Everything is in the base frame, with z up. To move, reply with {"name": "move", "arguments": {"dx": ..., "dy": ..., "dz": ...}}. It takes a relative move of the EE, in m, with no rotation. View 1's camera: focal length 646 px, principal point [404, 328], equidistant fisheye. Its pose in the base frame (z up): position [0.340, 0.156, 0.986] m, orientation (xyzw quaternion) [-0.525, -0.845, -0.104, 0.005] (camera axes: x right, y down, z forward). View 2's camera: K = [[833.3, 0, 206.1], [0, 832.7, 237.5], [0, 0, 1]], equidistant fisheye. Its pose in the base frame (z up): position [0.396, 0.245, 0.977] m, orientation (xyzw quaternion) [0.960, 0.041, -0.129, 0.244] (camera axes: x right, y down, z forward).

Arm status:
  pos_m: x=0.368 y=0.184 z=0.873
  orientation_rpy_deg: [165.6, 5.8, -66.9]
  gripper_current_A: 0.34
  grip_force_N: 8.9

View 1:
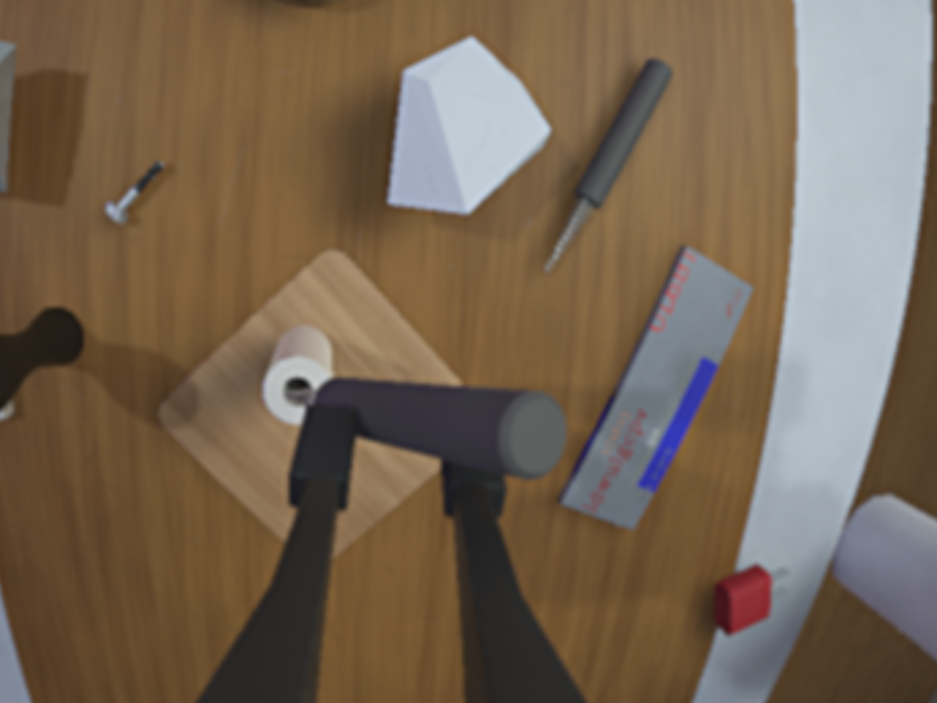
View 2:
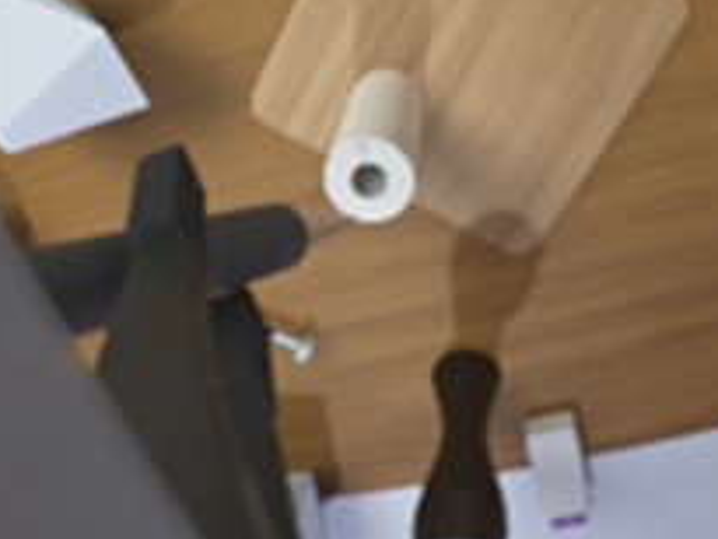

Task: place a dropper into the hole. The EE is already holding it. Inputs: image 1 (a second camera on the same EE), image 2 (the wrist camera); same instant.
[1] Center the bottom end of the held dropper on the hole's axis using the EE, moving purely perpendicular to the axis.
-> {"name": "move", "arguments": {"dx": 0.002, "dy": 0.003, "dz": 0.000}}
